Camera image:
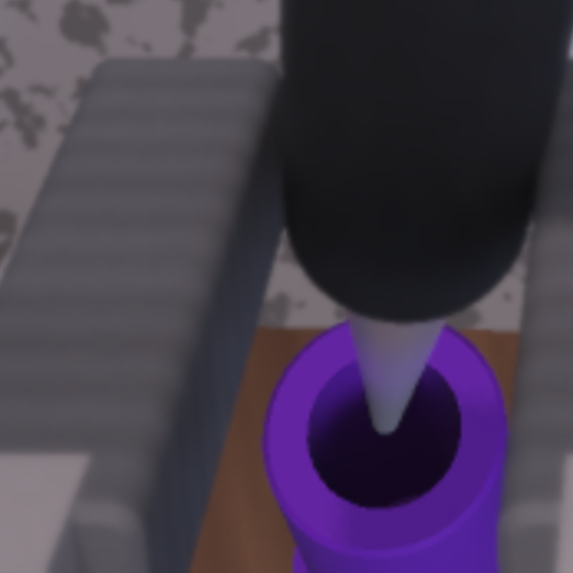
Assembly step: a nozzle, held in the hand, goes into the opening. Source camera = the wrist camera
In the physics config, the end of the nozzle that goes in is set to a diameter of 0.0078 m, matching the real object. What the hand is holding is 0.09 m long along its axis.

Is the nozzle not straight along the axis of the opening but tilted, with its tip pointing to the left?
Yes
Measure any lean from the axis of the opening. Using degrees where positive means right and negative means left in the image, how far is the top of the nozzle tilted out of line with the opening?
6°
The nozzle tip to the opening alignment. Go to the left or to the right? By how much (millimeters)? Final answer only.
0 mm
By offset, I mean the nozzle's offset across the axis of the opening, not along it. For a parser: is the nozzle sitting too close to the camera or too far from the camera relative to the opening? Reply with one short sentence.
It is too close to the camera.
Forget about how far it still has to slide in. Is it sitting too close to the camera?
Yes
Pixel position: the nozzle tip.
(385, 420)
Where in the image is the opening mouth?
(384, 429)
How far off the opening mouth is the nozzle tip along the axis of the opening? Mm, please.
7 mm
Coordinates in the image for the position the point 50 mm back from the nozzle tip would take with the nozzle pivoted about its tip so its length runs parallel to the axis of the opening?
(299, 99)
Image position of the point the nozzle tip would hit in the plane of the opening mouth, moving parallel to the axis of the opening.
(393, 450)
